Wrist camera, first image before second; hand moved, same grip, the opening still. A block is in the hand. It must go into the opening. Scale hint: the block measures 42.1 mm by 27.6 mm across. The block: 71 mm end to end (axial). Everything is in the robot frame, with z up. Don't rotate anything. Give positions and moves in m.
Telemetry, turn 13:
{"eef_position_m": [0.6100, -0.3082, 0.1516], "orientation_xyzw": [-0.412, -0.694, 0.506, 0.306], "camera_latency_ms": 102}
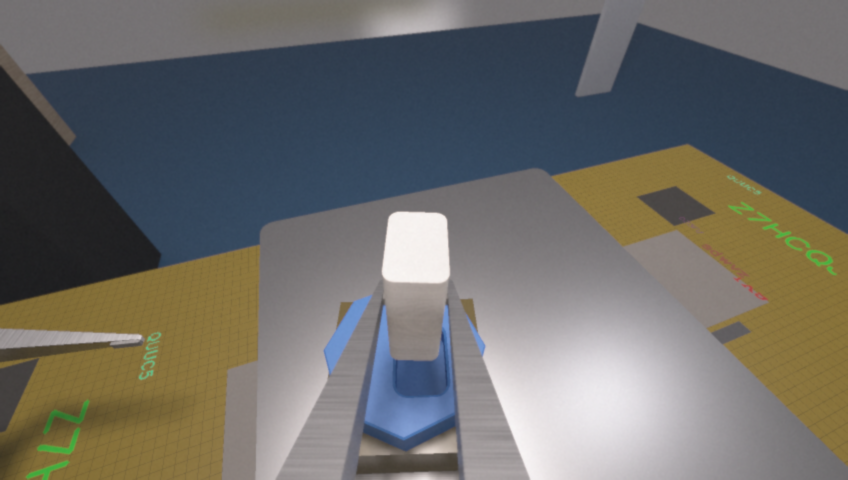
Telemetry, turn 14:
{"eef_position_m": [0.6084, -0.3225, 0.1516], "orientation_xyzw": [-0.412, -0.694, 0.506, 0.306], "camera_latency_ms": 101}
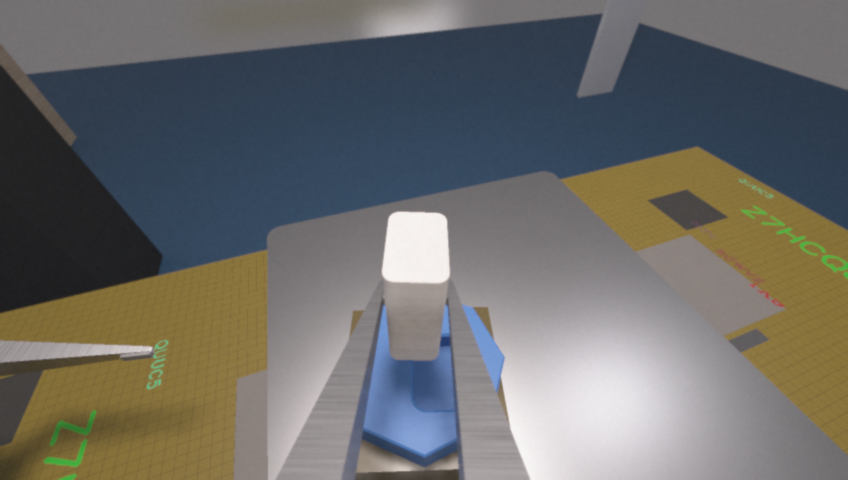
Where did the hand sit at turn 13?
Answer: [0.6100, -0.3082, 0.1516]
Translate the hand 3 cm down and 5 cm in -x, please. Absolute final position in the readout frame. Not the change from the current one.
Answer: [0.5584, -0.3225, 0.1216]
